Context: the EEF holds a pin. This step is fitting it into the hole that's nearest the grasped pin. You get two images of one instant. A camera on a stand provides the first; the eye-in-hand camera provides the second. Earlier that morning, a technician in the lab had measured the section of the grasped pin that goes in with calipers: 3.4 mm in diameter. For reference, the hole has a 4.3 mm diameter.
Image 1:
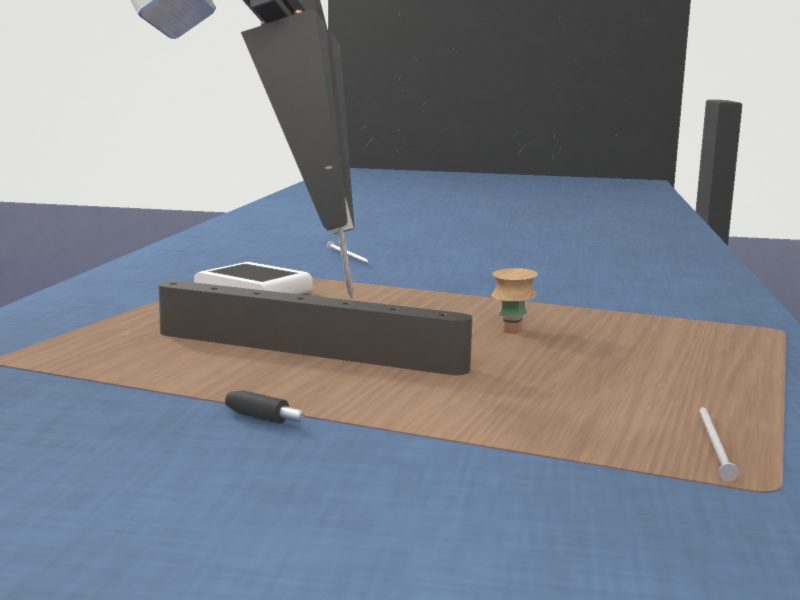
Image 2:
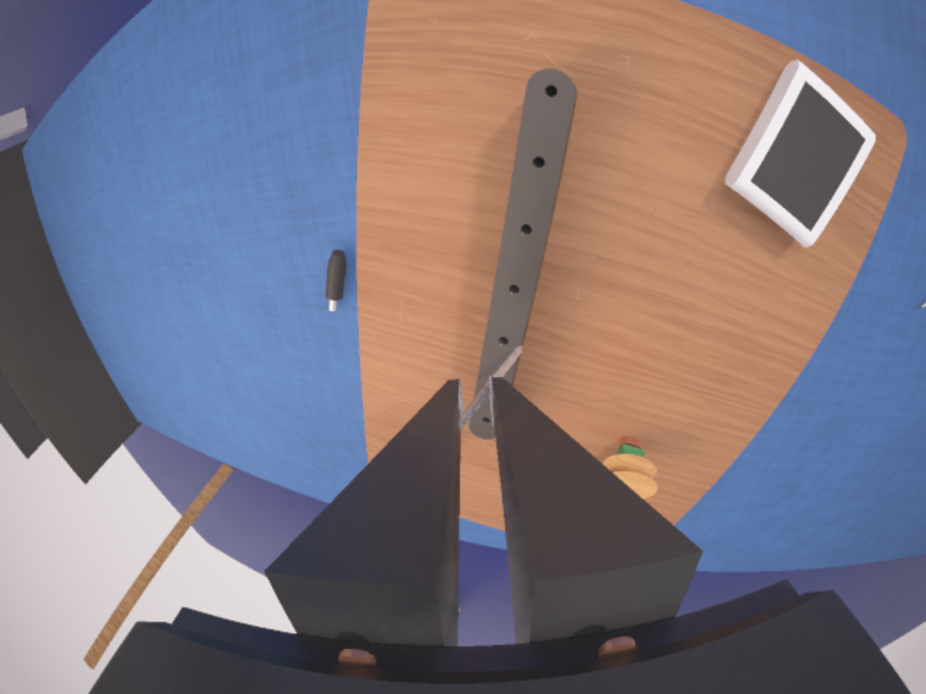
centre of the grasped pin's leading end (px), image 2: (522, 345)
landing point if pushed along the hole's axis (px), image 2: (522, 345)
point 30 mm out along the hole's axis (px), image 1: (346, 250)
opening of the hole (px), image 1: (346, 303)
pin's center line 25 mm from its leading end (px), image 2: (501, 371)
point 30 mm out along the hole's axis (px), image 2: (487, 381)
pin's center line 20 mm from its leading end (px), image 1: (346, 265)
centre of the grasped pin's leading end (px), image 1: (351, 298)

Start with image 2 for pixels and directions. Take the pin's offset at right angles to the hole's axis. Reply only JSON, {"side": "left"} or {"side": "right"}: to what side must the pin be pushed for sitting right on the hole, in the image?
{"side": "left"}

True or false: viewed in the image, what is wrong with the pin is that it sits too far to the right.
True
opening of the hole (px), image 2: (503, 341)
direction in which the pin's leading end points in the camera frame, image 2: [0.45, -0.42, 0.79]
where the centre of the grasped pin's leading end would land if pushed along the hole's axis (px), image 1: (351, 300)

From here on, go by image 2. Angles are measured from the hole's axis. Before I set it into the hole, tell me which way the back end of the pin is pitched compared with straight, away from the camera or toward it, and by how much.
Toward the camera by 4.7°

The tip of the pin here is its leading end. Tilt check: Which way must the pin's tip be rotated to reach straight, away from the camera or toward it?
The tip must be rotated 4.7° toward the camera.

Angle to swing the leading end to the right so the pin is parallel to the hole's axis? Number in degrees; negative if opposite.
-11.1

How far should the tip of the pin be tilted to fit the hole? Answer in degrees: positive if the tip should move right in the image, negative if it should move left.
-11.1°
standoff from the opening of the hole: 0.6 mm

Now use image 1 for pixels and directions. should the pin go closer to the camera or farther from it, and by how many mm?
closer to the camera, 8.5 mm
